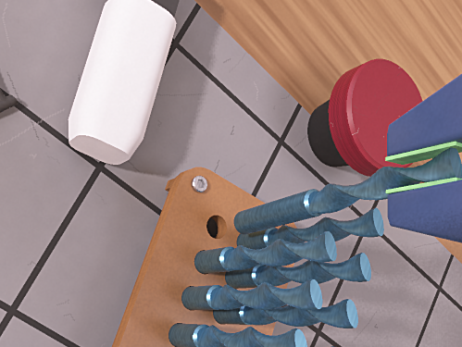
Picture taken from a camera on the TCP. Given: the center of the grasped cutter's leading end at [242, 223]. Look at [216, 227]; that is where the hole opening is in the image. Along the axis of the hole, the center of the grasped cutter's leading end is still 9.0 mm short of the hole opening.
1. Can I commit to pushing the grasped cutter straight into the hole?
Not yet. Swing the grasped cutter's tail end 2° down in the image, pivoting on its leading end. Move the grasped cutter 2.4 mm towards the camera. Then push it straight in.

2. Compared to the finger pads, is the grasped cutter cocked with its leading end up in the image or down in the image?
down
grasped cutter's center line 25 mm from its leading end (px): [302, 206]
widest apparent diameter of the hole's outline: 24 px
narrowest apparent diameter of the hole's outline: 20 px
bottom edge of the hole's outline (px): [219, 238]
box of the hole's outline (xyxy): [206, 215, 226, 238]
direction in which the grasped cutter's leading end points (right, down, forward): [-0.51, 0.05, 0.86]
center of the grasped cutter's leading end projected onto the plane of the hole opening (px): [224, 226]
